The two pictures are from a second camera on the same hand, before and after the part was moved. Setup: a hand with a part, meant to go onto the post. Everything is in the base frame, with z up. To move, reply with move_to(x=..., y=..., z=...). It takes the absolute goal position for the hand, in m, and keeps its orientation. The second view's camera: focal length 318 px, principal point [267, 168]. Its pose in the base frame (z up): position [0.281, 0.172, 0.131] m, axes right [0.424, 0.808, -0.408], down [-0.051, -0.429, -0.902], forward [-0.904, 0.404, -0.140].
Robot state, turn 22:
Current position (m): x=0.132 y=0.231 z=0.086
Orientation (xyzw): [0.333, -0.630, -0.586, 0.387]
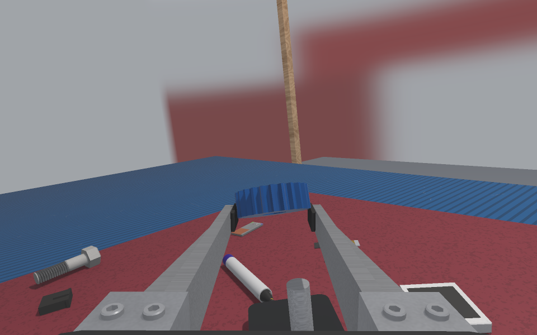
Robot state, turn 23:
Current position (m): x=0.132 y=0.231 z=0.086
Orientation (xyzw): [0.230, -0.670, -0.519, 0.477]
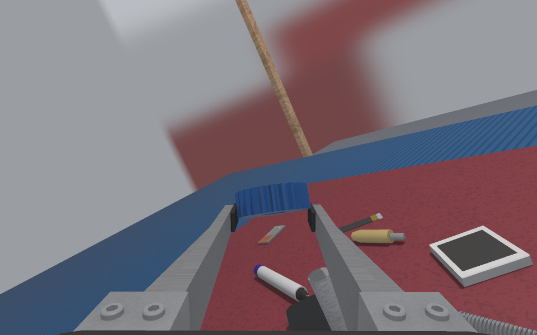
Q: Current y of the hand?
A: 0.231 m
